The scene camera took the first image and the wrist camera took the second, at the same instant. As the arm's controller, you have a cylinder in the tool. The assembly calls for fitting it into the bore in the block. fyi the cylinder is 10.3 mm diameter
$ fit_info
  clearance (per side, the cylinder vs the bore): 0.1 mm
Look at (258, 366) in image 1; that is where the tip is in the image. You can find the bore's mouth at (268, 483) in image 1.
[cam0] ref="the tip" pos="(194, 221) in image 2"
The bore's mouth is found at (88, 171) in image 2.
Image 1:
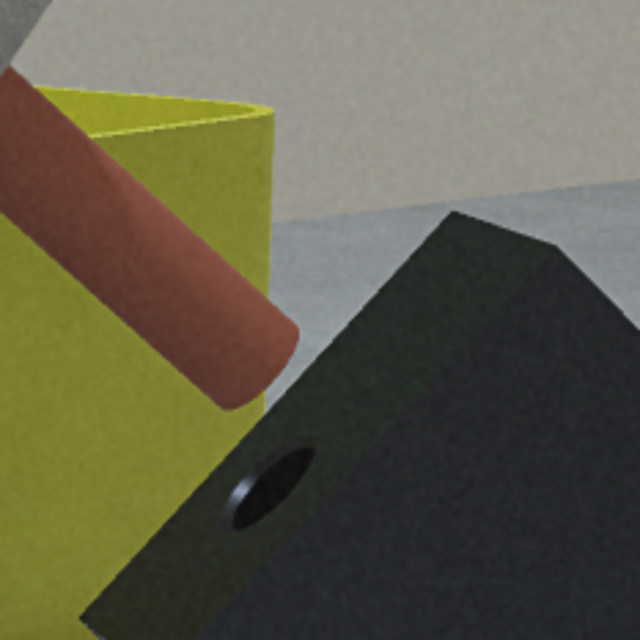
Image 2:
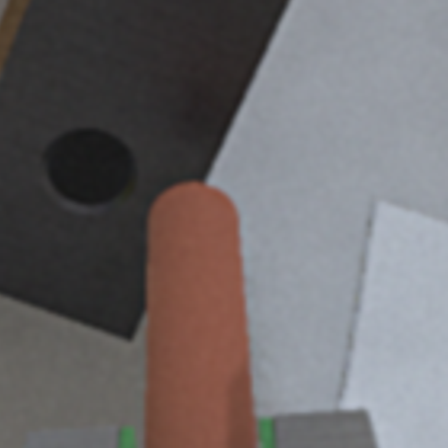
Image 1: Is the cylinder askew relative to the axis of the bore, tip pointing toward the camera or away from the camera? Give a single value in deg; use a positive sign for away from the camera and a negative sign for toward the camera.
4

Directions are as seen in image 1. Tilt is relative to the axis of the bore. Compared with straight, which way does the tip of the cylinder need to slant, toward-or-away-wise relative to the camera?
Toward the camera

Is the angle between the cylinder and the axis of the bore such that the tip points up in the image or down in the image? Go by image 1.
Up

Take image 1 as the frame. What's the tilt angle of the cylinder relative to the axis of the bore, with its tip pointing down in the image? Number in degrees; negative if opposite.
-2

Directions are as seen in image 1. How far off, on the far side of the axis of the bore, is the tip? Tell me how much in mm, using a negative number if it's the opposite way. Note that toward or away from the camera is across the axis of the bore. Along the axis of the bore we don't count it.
-11.3

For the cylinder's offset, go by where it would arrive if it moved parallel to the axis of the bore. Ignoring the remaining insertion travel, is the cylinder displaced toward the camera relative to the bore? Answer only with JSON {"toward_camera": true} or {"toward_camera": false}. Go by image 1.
{"toward_camera": true}

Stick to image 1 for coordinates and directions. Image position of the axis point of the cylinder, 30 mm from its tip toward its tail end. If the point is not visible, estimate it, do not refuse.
(25, 156)

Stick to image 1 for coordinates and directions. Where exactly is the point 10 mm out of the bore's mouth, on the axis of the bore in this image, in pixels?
(195, 413)

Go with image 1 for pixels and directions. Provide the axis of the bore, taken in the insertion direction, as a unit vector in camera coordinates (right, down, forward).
[0.70, 0.66, 0.29]

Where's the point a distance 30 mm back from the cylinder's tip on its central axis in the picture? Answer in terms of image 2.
(199, 414)

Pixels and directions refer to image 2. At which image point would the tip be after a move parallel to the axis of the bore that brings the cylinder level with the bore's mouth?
(196, 165)

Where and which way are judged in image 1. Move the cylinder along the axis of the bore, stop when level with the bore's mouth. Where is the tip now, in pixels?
(351, 458)
